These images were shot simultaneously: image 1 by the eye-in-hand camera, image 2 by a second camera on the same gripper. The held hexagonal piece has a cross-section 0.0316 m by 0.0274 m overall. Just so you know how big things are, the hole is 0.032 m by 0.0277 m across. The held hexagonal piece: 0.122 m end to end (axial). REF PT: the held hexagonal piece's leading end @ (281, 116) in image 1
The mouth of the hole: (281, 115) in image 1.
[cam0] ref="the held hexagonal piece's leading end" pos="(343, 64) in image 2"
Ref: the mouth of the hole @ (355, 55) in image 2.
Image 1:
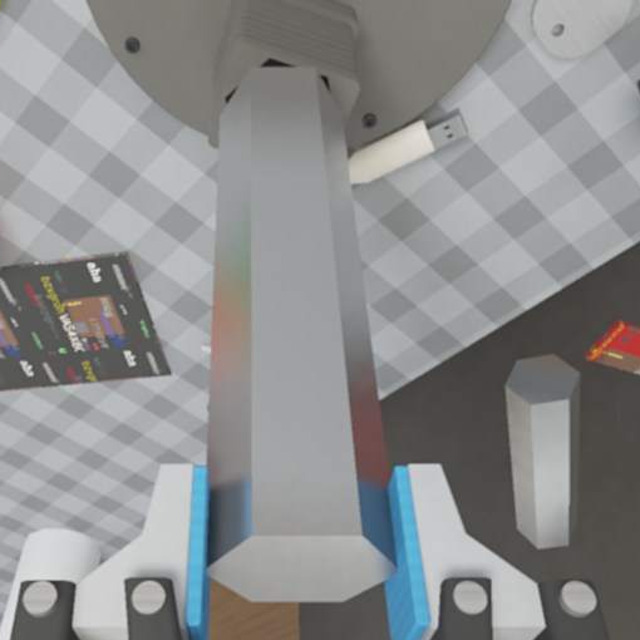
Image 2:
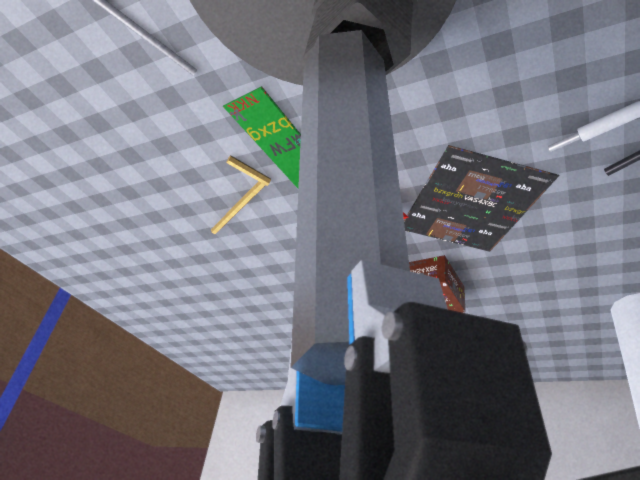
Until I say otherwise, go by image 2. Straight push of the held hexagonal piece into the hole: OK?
Not yet. Swing the held hexagonal piece's rear end 7.7 degrees left, pivoting on its tip. Turn it 16.9 degrees clockwise, as seen from its rear end. Shift the held hexagonal piece 4 mm right and 1 mm away from the camera. Then guide it straight in.
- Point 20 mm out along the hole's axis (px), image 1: (280, 153)
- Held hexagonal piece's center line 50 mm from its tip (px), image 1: (287, 252)
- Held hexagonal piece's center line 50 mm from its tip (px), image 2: (346, 154)
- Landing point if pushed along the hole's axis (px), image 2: (345, 51)
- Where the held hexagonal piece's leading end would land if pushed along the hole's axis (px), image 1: (281, 100)
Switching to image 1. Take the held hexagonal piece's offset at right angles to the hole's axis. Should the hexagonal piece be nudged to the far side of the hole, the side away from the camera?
Yes
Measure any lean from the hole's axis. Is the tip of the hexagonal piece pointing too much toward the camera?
Yes
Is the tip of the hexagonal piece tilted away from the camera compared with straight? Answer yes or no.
no
